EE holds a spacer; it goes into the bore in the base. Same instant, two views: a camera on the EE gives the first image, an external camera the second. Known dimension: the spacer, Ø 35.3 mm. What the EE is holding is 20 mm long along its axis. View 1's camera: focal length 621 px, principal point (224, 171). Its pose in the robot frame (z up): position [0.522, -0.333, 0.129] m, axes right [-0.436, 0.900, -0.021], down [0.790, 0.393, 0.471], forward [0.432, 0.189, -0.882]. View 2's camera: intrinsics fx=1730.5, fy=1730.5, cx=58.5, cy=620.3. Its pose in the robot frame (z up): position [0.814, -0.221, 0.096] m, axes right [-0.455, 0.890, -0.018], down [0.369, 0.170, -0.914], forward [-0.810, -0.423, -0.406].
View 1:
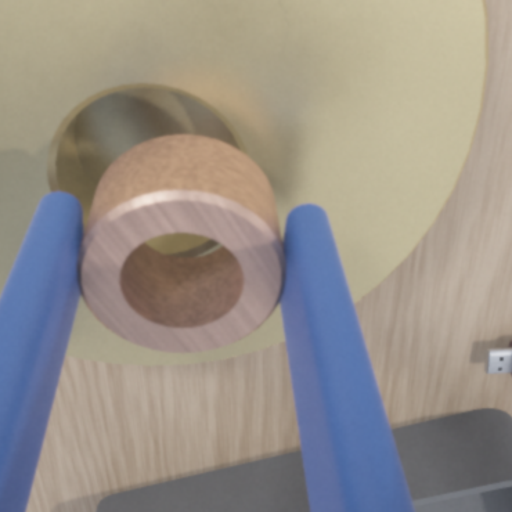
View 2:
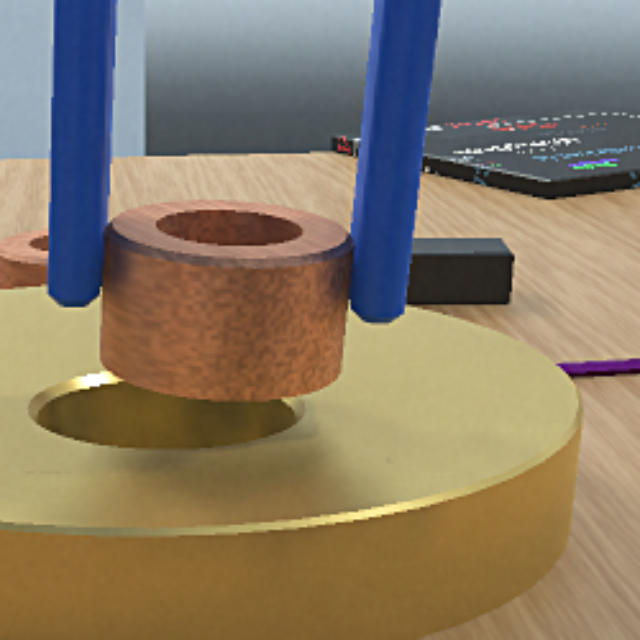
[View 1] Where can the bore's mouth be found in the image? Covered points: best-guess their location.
(149, 180)
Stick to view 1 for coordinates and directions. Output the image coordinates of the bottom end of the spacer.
(185, 215)
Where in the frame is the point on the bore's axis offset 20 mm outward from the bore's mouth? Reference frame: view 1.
(135, 235)
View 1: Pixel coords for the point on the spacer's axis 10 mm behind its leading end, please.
(183, 247)
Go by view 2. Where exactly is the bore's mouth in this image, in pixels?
(165, 406)
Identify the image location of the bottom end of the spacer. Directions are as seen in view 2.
(219, 360)
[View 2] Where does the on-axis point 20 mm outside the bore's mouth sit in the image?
(166, 273)
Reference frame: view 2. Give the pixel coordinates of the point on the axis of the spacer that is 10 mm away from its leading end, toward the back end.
(224, 293)
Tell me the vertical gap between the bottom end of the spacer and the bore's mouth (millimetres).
7.8
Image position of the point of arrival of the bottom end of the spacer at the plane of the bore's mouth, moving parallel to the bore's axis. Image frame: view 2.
(218, 412)
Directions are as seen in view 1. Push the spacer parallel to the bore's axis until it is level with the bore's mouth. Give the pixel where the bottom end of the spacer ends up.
(188, 195)
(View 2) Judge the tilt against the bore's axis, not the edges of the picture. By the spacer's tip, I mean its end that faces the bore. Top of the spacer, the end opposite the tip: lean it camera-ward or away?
Away
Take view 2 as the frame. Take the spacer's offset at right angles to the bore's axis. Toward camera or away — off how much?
2.9 mm toward the camera.
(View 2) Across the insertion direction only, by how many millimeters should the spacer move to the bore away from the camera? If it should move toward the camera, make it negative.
+2.9 mm
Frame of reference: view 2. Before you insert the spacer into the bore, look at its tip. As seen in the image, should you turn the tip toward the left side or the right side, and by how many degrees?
The right side, 3 degrees
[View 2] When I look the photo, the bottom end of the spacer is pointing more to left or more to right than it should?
left
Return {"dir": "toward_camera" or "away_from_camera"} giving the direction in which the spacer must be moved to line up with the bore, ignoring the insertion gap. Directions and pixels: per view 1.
{"dir": "toward_camera"}
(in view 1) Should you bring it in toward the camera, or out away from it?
In toward the camera
